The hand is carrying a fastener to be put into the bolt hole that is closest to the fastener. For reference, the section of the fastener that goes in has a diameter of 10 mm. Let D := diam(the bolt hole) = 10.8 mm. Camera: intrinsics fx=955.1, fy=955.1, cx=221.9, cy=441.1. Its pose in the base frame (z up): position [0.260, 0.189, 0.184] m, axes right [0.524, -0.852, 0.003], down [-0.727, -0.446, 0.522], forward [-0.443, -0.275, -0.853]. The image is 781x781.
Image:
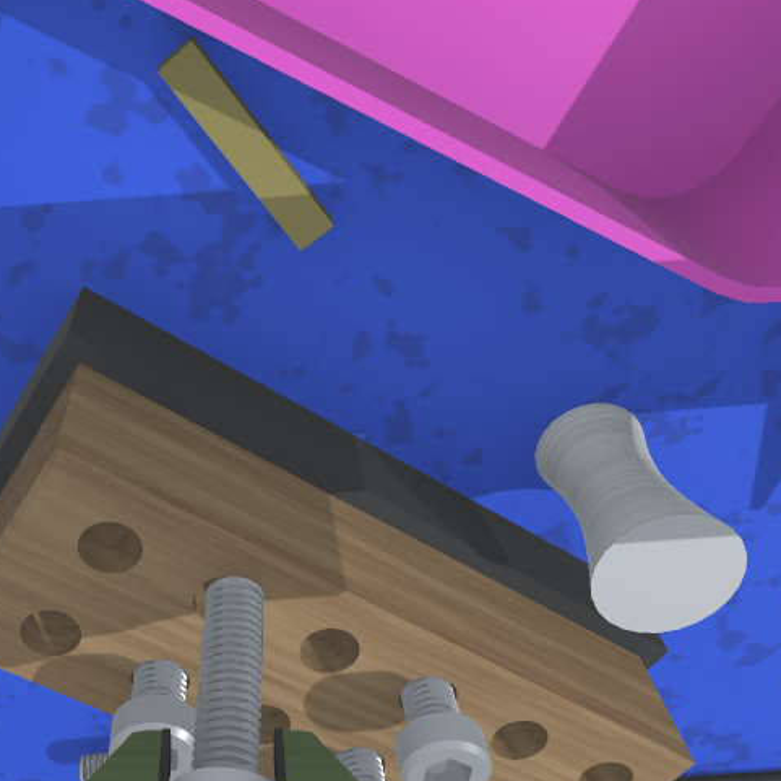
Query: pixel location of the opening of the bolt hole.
(223, 601)
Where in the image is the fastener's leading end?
(235, 594)
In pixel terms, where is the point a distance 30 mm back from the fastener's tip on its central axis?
(225, 759)
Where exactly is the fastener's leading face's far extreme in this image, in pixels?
(235, 611)
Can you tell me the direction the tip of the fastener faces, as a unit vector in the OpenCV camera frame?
[0.06, -0.68, 0.73]
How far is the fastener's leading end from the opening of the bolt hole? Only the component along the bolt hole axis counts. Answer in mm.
2.6 mm
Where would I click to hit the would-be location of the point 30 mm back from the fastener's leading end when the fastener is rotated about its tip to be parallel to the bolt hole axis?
(238, 734)
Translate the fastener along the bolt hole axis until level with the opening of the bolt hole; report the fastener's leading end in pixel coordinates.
(235, 583)
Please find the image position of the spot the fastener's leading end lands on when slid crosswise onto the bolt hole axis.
(223, 611)
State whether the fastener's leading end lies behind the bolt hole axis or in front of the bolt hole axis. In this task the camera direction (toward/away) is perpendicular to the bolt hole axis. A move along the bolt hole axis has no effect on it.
in front
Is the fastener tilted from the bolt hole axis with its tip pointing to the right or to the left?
right
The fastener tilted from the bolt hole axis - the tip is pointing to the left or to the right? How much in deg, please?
right, 3.5°
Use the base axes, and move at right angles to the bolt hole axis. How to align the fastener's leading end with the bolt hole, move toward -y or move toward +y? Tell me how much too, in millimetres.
-y, 0.5 mm
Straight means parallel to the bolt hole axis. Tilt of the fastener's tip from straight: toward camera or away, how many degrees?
Toward, 11.5°
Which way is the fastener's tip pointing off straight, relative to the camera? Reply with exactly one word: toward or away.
toward
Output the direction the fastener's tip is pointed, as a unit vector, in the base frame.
[0.20, 0.06, -0.98]
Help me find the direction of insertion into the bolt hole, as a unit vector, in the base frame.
[0.00, 0.00, -1.00]
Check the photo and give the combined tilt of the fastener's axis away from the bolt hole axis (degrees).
12.0°
